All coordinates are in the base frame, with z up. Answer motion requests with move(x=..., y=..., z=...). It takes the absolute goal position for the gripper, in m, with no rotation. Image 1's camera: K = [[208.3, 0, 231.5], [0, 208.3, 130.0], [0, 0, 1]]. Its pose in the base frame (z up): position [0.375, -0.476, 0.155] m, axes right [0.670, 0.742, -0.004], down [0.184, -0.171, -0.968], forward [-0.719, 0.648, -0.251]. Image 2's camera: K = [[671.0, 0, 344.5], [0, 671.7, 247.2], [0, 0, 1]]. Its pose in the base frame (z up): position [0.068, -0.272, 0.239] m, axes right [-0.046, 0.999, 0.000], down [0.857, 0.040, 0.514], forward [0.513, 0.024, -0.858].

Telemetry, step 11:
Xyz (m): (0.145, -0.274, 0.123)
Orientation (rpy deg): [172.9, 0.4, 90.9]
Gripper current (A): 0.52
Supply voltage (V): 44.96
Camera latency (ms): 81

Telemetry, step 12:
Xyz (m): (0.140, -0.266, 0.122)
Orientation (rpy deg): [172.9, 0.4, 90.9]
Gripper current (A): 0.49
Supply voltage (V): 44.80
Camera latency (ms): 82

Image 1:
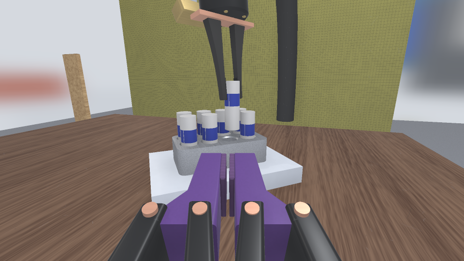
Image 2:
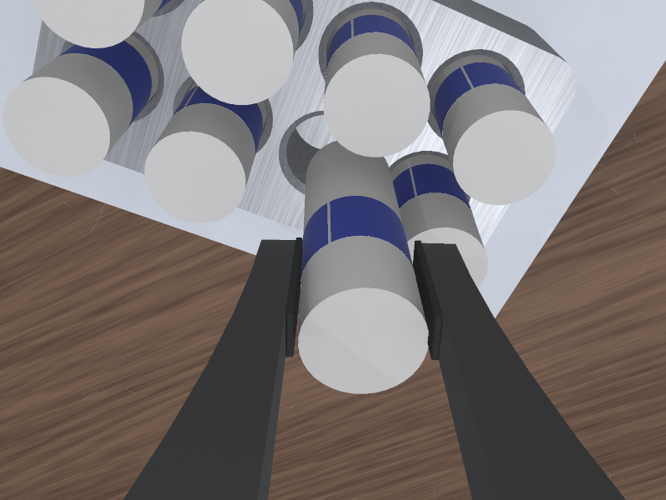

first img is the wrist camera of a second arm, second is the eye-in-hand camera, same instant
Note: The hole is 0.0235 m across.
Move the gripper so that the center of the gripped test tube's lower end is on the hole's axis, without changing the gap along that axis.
move(x=0.140, y=-0.272, z=0.122)
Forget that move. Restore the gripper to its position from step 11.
move(x=0.145, y=-0.274, z=0.123)
